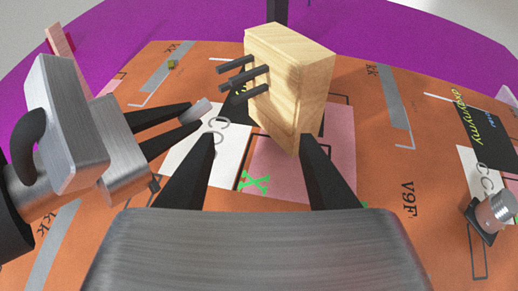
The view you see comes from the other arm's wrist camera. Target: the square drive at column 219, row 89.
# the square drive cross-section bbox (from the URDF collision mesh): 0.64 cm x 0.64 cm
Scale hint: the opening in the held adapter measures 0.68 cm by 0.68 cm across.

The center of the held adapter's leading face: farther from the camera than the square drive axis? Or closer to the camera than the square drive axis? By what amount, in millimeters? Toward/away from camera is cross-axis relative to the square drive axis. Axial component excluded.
Can't tell exactly from this view: somewhere between 17.0 mm closer and 3.0 mm closer. I'd look again from closer, or from another side.
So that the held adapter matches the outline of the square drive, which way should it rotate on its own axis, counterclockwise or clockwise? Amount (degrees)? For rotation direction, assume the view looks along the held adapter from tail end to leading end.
Hard to tell from this view: somewhere between 3° counterclockwise and 36° counterclockwise. I'd look again from closer, or from another side.
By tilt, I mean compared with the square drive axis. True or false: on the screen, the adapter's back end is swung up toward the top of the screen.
False
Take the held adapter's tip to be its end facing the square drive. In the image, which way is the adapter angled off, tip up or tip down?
Tip up
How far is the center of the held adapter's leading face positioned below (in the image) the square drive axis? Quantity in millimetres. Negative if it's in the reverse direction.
7.6
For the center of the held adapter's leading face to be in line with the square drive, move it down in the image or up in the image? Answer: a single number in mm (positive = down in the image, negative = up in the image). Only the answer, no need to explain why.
-7.6
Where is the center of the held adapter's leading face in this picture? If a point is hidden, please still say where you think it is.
(208, 102)
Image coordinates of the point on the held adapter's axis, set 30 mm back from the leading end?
(183, 122)
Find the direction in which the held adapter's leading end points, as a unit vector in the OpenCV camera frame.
[0.73, -0.63, 0.26]
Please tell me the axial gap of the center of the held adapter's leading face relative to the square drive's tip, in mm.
18.5 mm
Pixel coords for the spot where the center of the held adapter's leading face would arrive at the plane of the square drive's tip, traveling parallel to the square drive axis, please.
(225, 95)
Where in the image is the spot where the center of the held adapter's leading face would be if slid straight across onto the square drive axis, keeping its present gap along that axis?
(203, 96)
